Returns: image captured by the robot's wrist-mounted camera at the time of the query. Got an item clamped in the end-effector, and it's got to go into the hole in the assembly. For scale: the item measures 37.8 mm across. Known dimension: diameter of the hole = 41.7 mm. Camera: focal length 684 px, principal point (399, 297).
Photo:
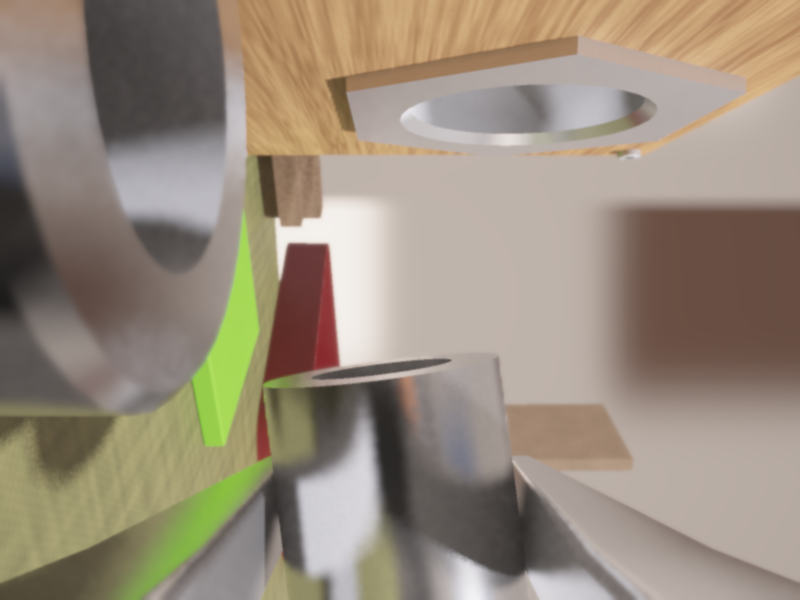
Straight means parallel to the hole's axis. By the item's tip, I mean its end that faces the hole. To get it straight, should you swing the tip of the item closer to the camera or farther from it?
closer
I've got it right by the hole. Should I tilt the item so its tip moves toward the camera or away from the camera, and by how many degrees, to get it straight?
Tip toward the camera, 2°
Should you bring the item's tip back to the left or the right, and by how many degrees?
The right, 7°
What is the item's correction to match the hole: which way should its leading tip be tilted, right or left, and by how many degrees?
Right, 7 degrees
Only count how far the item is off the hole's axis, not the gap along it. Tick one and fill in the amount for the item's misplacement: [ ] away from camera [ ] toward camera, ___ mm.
Toward camera, 18 mm
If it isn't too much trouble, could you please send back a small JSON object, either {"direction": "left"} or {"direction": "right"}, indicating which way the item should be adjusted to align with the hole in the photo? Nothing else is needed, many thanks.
{"direction": "right"}
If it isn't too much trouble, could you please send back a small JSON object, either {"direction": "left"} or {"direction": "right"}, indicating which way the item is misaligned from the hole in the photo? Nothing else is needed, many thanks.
{"direction": "left"}
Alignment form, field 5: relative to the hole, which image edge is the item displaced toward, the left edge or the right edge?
Left edge
